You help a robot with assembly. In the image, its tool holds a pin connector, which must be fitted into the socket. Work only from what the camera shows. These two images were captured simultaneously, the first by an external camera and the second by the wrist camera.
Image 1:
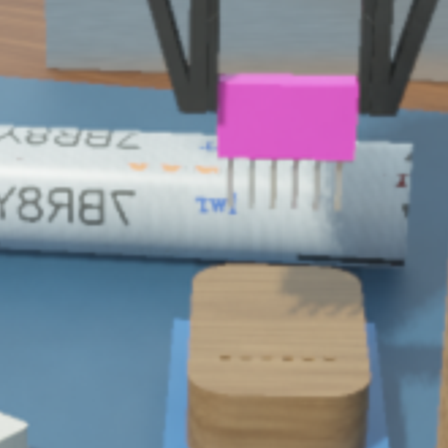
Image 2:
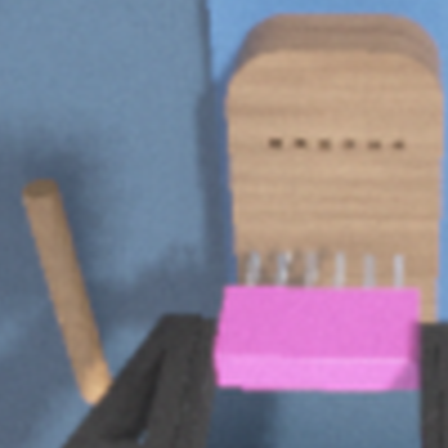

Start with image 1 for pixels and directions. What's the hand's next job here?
It's lined up and straight, so guide it straight in.
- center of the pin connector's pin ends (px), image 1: (283, 208)
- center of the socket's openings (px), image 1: (277, 358)
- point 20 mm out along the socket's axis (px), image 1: (281, 247)
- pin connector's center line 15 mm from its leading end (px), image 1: (286, 119)
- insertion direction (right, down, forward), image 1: [0.00, 0.88, 0.47]
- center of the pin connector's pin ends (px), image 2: (326, 257)
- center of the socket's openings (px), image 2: (336, 145)
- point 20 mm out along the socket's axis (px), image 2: (329, 225)
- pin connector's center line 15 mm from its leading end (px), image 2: (320, 336)
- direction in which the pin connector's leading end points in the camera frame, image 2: [0.00, -0.42, 0.91]
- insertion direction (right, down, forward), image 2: [0.00, -0.41, 0.91]
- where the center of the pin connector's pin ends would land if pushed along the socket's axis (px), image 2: (335, 146)
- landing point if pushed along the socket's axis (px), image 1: (278, 357)
